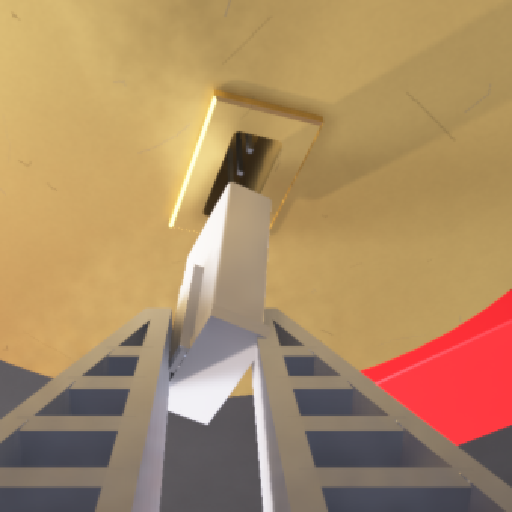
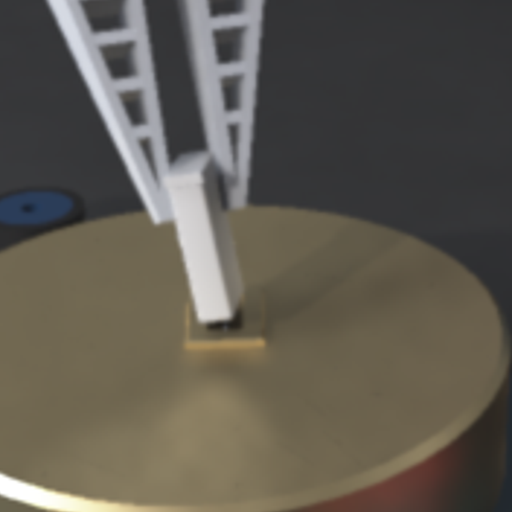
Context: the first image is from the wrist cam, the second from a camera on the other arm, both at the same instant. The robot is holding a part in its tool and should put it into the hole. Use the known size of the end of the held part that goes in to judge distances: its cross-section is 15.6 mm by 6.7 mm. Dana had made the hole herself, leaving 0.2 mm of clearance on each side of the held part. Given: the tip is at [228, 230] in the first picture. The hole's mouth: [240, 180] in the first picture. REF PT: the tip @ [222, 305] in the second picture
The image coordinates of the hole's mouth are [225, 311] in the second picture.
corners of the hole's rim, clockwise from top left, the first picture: [234, 129], [284, 141], [246, 224], [201, 214]
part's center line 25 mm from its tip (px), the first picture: [212, 347]
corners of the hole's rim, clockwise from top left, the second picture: [208, 293], [242, 292], [242, 329], [206, 331]
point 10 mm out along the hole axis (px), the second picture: [222, 266]
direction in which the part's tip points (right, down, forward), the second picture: [0.18, 0.97, 0.19]
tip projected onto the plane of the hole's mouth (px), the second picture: [223, 325]
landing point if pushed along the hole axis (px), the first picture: [227, 209]
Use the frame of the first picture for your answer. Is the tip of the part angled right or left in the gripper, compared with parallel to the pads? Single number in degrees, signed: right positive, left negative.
5
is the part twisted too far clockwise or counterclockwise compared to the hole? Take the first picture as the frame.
clockwise
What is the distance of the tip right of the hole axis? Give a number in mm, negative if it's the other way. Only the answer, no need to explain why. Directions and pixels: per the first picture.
-2.3
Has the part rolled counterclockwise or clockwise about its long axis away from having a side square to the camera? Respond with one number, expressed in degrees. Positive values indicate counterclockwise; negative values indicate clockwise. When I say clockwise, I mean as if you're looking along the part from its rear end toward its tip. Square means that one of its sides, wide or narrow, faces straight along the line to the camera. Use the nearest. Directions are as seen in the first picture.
-19
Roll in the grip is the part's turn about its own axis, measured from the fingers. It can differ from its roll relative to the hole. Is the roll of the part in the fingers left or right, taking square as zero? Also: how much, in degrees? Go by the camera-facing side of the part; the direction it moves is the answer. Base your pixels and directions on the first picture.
right, 24°
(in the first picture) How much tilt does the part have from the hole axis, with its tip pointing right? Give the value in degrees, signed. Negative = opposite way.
6
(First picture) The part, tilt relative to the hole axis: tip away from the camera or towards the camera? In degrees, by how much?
away, 10°
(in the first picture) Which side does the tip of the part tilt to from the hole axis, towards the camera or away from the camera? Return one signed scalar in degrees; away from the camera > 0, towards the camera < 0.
10
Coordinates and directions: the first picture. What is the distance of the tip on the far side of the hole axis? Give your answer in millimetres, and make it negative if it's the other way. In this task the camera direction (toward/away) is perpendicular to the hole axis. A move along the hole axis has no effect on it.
5.5
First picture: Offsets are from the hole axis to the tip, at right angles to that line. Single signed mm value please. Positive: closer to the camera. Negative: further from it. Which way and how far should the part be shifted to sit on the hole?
5.5
